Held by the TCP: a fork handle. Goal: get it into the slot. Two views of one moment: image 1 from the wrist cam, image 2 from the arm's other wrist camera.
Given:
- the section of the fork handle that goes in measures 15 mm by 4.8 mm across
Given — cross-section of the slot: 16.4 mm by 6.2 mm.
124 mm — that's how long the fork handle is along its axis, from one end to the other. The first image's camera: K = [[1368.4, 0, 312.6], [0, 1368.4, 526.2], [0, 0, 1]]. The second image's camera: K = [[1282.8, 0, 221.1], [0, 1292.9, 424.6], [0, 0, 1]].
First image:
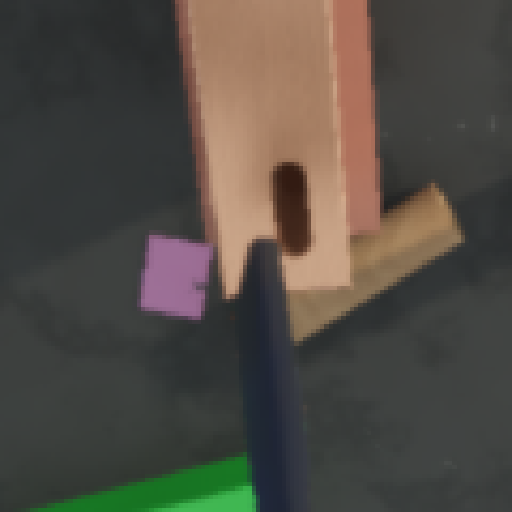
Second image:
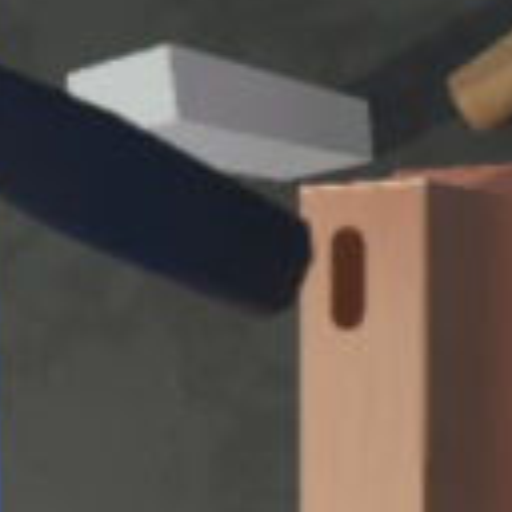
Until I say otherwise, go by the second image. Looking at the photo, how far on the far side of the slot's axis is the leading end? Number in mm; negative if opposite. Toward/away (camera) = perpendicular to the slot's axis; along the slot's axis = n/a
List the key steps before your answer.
The second image: leading end at (297, 277), slot at (347, 278)
The first image: leading end at (254, 263), slot at (291, 210)
Let g be the gap along the axis, d the offset away from the second image's camera, and s the offset downward in the second image
s ≈ 0.0 mm
In the second image it looks 6.8 mm out along the axis: 0.46 g + 0.89 d = 6.8
In the first image it looks -5.3 mm across the axis (right is positive): 1.0 d - 0.08 s = -5.3
Solving: g = 25.0 mm, d = -5.3 mm
=> -5.3

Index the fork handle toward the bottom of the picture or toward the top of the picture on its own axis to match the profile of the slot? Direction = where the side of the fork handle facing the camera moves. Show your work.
Across its leading end, its midline runs from (285, 307) to (310, 246)
Matched to the slot, that would run from (293, 308) to (302, 245)
So it's rolled about 18° toward the bottom of the picture
=> Up

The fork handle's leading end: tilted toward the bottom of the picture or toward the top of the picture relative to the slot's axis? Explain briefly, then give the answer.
Leading end at (297, 277)
50 mm back along its center line: (43, 151)
If it were straight, that would be at (62, 268)
The difference has a component of 117.9 px toward the top of the picture
At about 9.56 px/mm, that's 117.9 / 9.56 = 12.3 mm
Its tail end leans asin(12.3 / 50) = 14° that way, so its leading end points toward the bottom of the picture
=> Down

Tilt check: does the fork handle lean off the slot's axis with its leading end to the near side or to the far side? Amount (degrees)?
5° to the near side
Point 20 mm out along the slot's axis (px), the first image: (290, 251)
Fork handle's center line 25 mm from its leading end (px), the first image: (267, 367)
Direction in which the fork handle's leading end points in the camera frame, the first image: [-0.10, -0.70, 0.70]
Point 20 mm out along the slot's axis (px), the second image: (282, 276)
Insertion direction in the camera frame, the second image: [0.55, -0.08, 0.83]
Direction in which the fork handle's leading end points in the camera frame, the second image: [0.60, 0.18, 0.78]
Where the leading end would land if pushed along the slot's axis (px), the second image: (378, 279)
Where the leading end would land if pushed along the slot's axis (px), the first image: (259, 211)

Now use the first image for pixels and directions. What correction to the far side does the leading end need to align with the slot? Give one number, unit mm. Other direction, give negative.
-0.6

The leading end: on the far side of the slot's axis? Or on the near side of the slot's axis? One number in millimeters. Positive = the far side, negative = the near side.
+0.6

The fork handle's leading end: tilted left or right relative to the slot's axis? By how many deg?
7° left

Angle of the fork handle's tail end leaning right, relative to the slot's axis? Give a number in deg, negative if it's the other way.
+7
